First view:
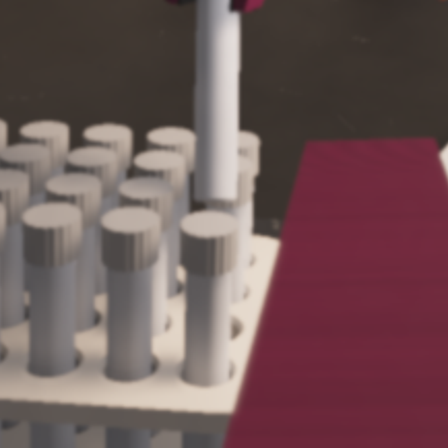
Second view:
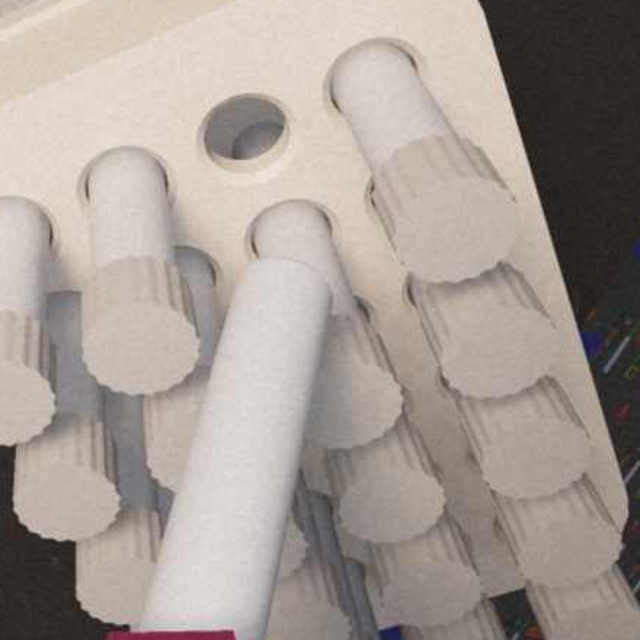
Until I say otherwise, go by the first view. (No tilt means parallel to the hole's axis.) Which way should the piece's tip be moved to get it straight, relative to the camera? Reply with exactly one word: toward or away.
away
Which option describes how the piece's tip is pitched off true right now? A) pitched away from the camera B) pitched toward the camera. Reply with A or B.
B
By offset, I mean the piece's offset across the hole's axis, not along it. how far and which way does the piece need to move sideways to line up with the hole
1.3 mm right
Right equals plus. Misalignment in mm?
-1.3 mm
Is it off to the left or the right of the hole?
left
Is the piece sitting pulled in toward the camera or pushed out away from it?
Pushed out away from the camera, 1.2 mm.
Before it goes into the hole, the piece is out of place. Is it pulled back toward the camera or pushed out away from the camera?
Pushed out
